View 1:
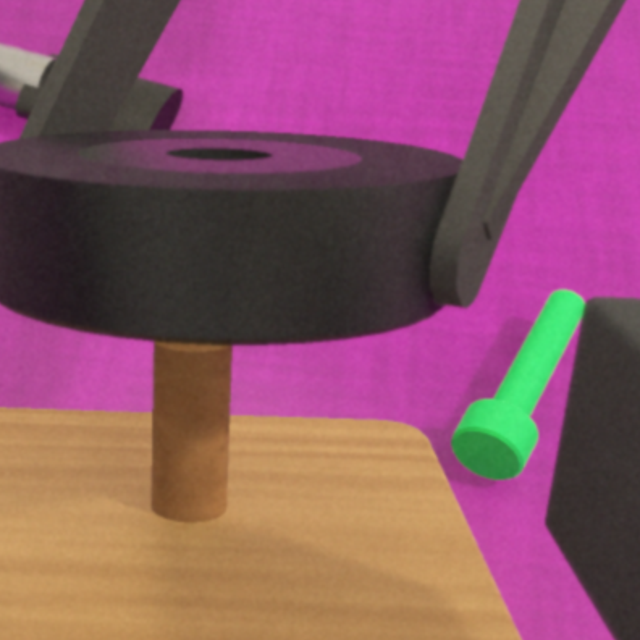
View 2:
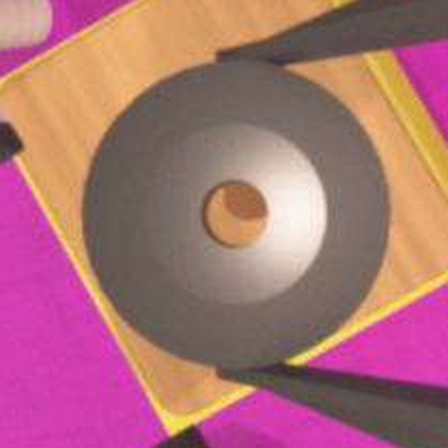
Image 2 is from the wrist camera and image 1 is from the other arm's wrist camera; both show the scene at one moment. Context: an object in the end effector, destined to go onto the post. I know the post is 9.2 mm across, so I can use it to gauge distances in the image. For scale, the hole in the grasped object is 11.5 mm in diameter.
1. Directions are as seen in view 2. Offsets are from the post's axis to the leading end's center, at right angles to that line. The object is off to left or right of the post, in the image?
Left

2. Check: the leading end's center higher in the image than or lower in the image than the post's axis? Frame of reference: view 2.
Lower
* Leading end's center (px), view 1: x=215, y=284
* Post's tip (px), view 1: x=193, y=340
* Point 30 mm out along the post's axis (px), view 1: x=200, y=68
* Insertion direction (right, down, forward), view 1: [-0.01, 0.94, 0.33]
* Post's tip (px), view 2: x=247, y=196
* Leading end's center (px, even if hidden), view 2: x=239, y=213
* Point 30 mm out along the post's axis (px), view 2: x=237, y=193
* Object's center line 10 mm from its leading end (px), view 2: x=236, y=213
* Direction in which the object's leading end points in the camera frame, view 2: [0.06, 0.03, 1.00]
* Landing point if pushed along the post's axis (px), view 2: x=242, y=213
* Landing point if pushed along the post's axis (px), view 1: x=213, y=346
